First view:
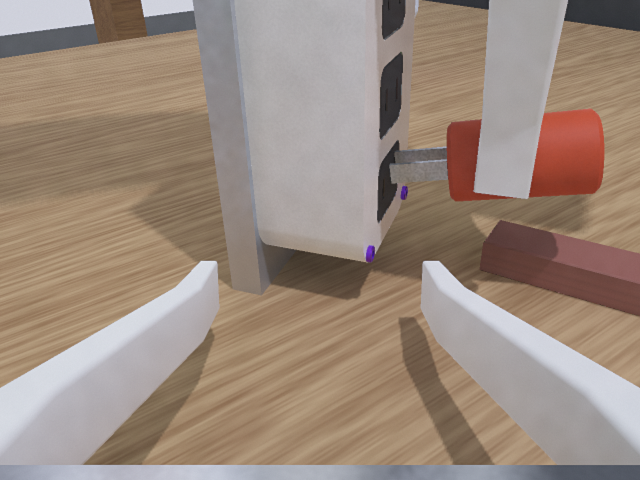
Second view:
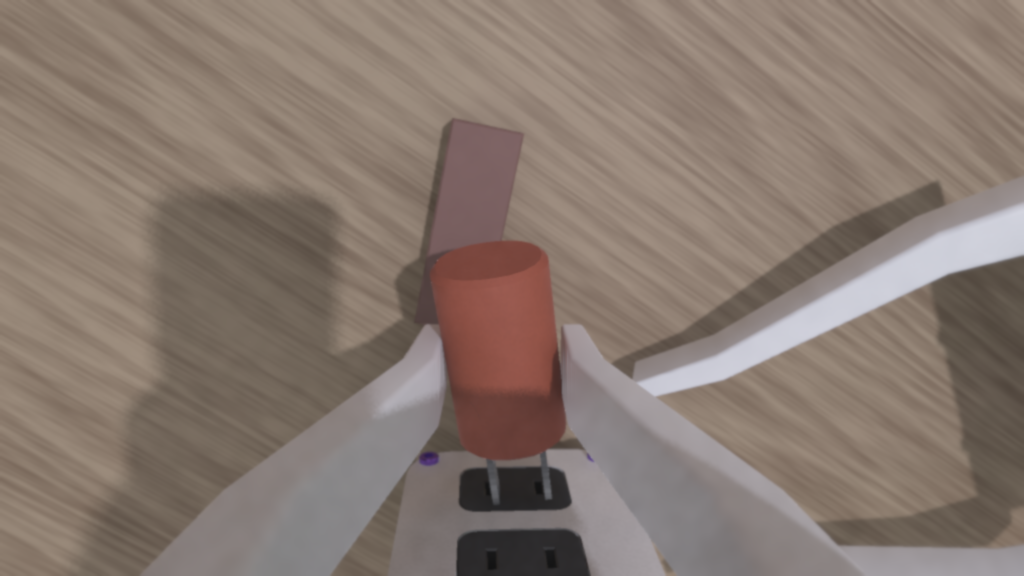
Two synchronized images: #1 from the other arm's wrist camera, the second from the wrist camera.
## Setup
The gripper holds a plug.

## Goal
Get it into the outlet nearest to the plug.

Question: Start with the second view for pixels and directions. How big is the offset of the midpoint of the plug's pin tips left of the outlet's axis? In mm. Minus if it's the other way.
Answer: -2.1
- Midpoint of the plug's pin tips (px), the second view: (522, 494)
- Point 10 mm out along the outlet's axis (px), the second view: (514, 451)
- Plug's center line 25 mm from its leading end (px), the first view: (469, 160)
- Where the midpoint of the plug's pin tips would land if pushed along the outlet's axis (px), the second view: (522, 499)
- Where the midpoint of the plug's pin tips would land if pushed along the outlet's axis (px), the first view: (387, 166)
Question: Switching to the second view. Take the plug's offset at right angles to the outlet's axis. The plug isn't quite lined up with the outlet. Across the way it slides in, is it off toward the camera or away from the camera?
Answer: toward
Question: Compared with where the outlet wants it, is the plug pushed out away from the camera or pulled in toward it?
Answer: Pulled in
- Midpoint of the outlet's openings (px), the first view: (388, 180)
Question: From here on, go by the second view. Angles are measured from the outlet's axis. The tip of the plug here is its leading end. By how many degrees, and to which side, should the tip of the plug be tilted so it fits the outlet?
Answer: 7.1° to the left
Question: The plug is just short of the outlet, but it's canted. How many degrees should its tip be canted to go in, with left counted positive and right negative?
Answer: +7.1°
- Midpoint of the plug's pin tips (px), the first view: (392, 166)
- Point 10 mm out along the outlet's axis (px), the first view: (417, 184)
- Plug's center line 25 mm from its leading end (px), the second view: (509, 408)
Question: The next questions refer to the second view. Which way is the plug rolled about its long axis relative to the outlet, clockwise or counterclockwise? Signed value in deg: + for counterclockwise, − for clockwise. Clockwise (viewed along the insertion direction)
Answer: -2.3
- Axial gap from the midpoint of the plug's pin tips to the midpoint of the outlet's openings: 1.4 mm
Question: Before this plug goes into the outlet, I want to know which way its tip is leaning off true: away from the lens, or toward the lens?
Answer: Away from the lens
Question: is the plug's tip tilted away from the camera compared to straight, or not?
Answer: yes
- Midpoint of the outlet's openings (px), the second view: (513, 487)
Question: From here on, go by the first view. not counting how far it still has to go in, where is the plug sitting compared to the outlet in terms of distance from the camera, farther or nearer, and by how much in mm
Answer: nearer, 4.2 mm
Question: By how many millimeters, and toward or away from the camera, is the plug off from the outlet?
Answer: 4.2 mm toward the camera.
